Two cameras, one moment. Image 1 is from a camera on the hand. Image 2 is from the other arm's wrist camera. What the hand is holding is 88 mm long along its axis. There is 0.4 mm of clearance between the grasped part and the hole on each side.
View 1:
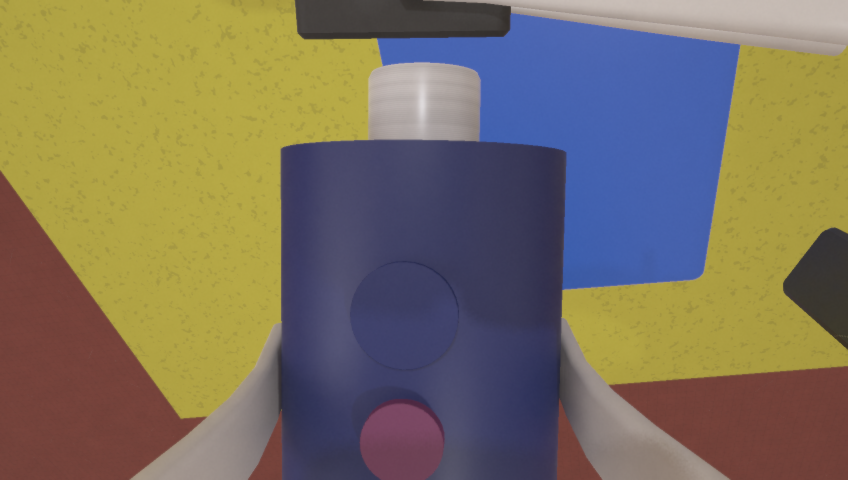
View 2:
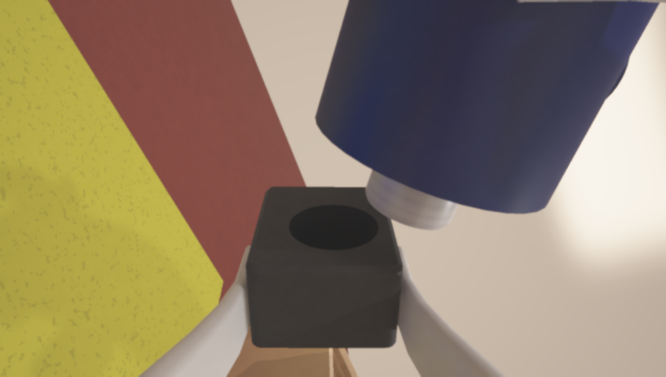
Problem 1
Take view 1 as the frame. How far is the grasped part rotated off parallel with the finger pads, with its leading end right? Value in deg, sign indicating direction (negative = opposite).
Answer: 2

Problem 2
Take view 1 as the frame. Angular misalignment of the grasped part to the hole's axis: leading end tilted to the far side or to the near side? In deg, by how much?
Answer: far side, 16°

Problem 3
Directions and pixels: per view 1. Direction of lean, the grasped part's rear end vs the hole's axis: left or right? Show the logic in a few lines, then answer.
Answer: Leading end at (424, 74)
50 mm back along its center line: (421, 314)
If it were straight, that would be at (427, 295)
The difference has a component of 5.9 px left
At about 4.48 px/mm, that's 5.9 / 4.48 = 1.3 mm
Its rear end leans asin(1.3 / 50) = 1° that way, so its leading end points right
So: left

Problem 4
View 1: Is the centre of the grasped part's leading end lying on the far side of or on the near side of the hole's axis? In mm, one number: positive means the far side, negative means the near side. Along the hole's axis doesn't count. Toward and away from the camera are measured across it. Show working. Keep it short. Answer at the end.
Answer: View 1: leading end at (424, 74), hole at (421, 37)
View 2: leading end at (406, 206), hole at (333, 225)
Let g be the gap along the axis, d the offset away from view 1's camera, and s the offset to the right in view 1
s ≈ 0.5 mm
In view 1 it looks 7.3 mm out along the axis: 1.0 g - 0.01 d = 7.3
In view 2 it looks 18.7 mm across the axis (right is positive): -1.0 d - 0.07 s = 18.7
Solving: g = 7.1 mm, d = -18.7 mm
So: -18.7
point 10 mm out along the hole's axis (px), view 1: (422, 81)
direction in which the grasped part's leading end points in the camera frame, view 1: [0.01, -1.00, -0.07]
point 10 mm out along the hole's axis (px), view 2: (334, 191)
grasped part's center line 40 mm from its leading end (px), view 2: (470, 52)
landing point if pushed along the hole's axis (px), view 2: (404, 230)
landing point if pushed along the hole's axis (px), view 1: (424, 38)

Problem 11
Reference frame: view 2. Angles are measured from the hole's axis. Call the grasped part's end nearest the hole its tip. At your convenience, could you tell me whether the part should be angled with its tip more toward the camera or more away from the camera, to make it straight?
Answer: Away
